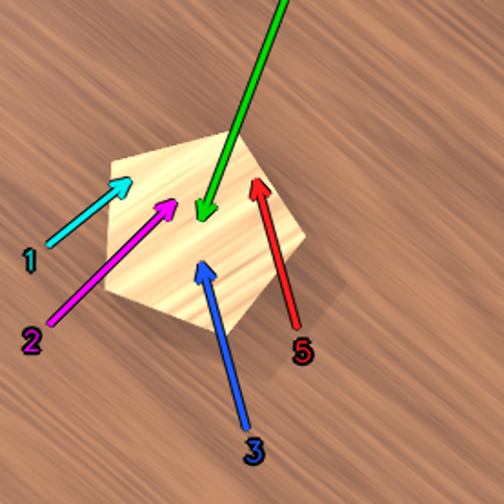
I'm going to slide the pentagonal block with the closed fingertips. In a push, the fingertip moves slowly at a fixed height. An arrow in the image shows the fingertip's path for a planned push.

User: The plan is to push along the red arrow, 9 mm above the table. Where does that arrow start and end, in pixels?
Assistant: From [296, 326] to [256, 181]

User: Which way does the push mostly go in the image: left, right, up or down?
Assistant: up

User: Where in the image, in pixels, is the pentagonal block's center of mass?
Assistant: [194, 231]

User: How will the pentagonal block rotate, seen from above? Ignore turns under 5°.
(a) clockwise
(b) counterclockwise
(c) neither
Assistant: b
